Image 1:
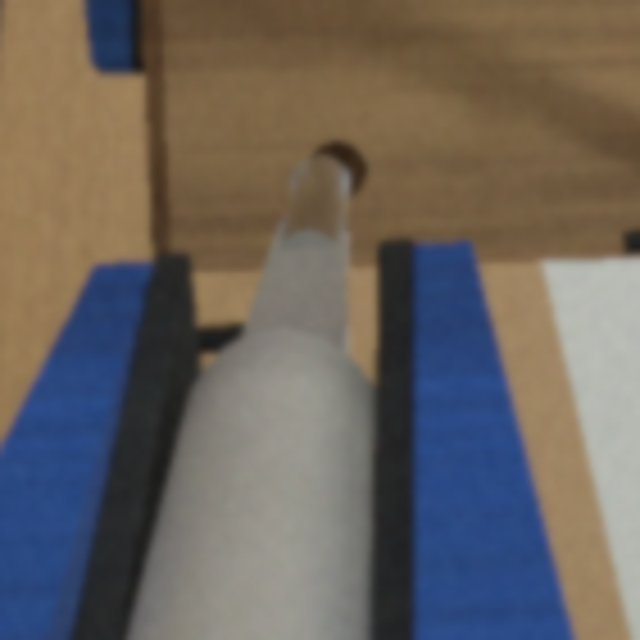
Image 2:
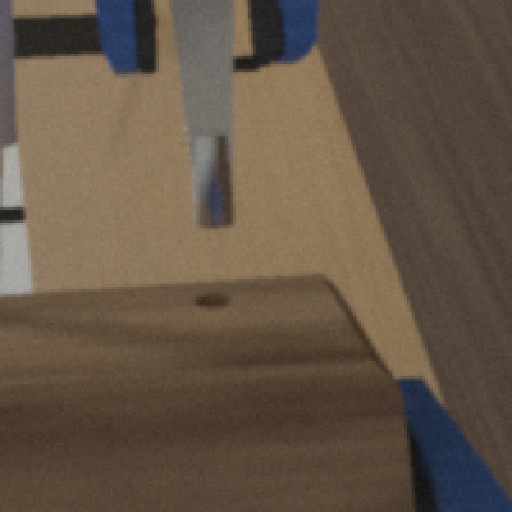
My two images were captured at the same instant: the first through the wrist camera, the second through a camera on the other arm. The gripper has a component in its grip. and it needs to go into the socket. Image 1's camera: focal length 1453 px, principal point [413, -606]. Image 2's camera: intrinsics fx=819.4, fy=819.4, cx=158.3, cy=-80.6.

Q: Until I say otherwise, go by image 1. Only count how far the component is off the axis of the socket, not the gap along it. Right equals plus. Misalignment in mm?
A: -1.0 mm
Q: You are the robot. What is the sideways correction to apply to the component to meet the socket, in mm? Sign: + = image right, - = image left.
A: +1.0 mm
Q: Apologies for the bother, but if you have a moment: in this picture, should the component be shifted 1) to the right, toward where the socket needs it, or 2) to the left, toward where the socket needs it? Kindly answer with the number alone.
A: 1
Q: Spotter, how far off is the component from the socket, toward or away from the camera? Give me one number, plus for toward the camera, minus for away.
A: +3.7 mm
